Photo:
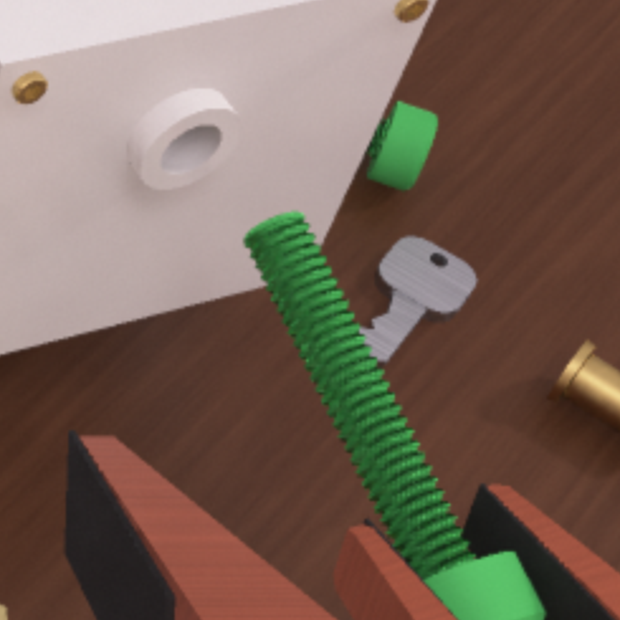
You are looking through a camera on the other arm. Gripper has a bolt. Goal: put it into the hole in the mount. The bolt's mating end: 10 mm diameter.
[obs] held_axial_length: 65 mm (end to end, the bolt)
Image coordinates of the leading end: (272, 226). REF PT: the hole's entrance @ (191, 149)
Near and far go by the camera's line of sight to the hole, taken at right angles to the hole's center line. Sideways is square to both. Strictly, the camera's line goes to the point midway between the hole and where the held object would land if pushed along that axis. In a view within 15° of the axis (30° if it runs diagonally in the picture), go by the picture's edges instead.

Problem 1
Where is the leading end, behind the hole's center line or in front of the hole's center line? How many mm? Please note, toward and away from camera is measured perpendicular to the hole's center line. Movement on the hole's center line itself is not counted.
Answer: 0.4 mm in front

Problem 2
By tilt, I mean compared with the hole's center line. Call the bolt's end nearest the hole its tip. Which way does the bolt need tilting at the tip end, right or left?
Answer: Left

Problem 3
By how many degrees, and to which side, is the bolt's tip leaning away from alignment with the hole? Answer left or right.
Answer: 10.2 degrees, right

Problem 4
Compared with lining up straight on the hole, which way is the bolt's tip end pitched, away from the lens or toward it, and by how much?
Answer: Toward the lens, 12.2°

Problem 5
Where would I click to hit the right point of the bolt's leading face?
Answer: (302, 212)

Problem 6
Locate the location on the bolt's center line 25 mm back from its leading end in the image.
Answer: (347, 377)

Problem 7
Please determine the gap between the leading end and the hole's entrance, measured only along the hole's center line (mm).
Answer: 19.4

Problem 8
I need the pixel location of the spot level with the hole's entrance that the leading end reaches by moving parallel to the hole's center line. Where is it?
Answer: (205, 137)

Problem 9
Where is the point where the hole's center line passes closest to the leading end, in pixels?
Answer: (257, 238)
